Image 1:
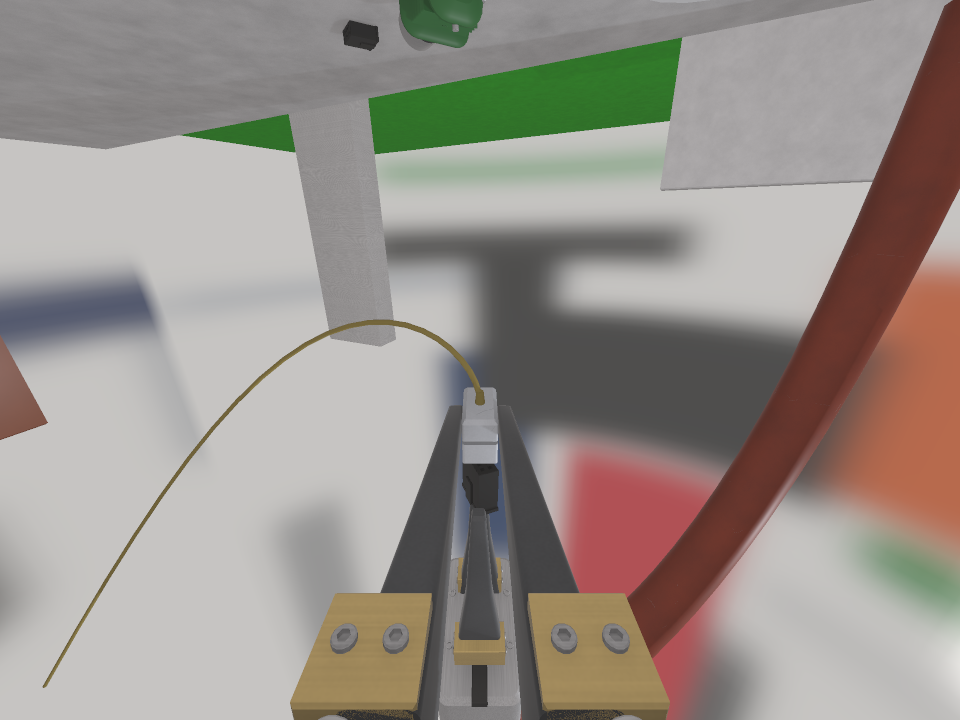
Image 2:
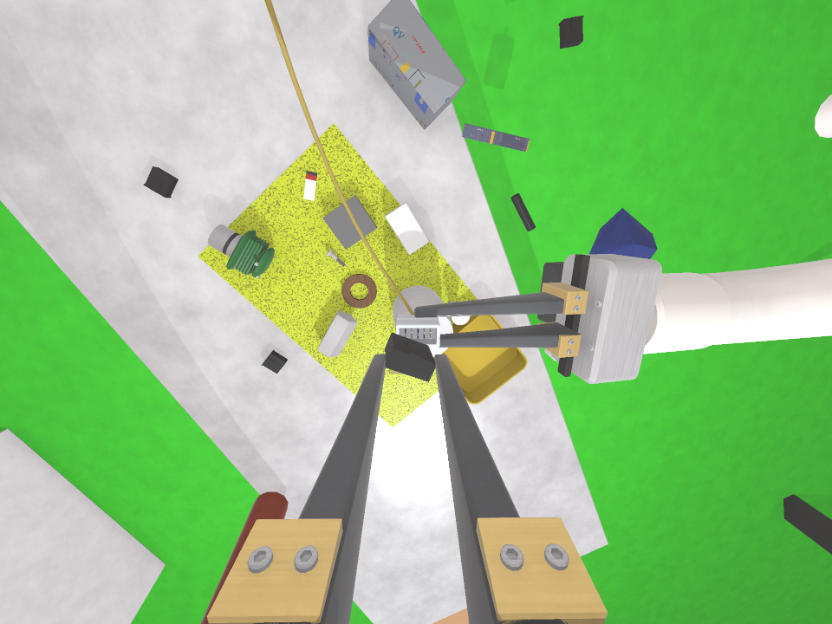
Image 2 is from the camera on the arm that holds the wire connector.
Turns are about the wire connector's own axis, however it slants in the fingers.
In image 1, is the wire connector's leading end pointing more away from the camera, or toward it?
Toward

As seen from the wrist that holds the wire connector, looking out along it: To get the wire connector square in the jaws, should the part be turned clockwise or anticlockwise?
Anticlockwise
